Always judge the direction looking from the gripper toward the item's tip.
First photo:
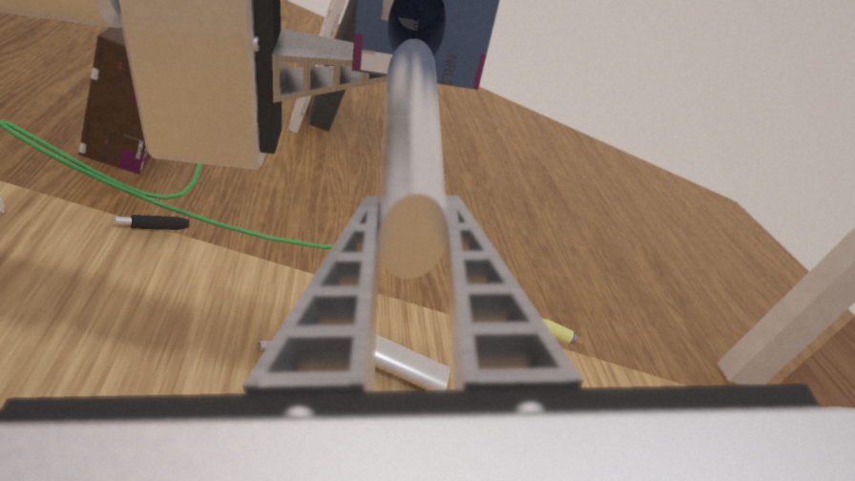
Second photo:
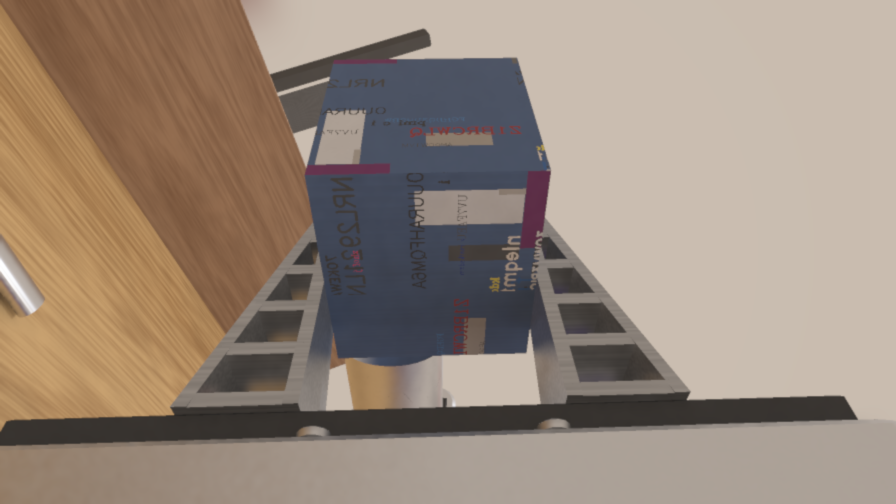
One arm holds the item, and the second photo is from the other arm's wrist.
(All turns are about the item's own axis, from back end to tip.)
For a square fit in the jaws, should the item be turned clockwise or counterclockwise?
counterclockwise
